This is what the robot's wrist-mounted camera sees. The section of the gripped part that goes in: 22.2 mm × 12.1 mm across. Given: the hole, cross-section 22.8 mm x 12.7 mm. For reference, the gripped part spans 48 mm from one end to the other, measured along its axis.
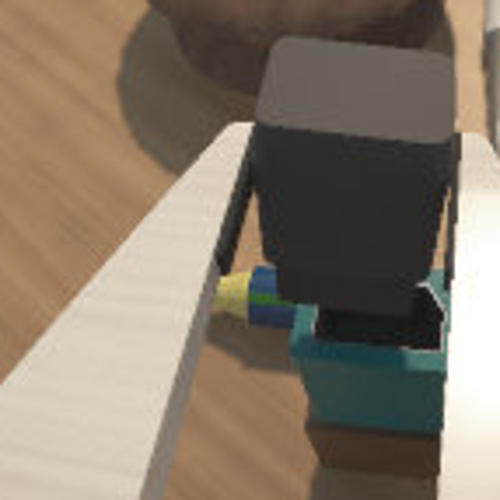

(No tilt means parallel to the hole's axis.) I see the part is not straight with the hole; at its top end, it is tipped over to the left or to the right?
It is tipped to the right.

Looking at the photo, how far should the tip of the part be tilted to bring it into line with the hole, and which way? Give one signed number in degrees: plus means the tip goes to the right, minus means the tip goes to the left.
7°

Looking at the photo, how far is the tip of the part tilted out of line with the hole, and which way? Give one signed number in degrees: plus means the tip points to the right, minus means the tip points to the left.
-7°

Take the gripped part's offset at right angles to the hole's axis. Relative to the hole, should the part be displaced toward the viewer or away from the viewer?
Toward the viewer

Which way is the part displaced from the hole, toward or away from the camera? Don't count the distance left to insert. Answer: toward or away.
away

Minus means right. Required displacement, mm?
-4.3 mm

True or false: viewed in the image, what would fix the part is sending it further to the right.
True

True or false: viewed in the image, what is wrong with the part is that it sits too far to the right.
False
